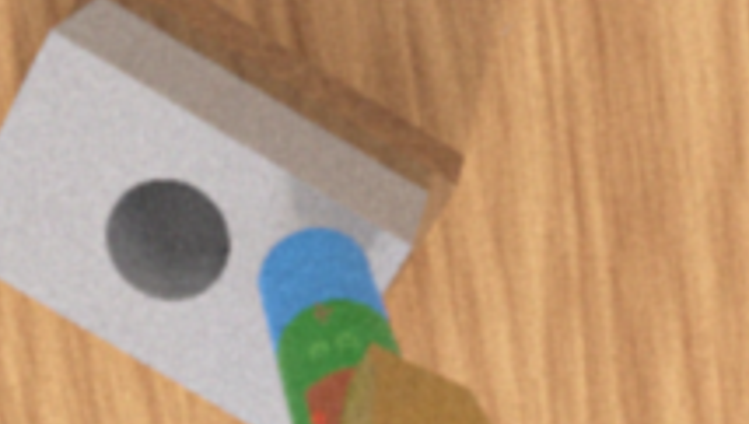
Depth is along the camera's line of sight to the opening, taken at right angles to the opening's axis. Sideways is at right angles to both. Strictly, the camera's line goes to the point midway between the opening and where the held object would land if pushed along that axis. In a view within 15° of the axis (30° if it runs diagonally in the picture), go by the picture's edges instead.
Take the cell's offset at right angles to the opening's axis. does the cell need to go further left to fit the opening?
yes
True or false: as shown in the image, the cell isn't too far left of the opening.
True
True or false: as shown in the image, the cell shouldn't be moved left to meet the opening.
False
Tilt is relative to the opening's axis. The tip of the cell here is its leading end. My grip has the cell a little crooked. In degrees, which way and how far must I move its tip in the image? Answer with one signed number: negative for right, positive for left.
-19°
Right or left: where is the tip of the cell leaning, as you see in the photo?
left
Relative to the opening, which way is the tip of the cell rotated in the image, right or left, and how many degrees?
Left, 19 degrees
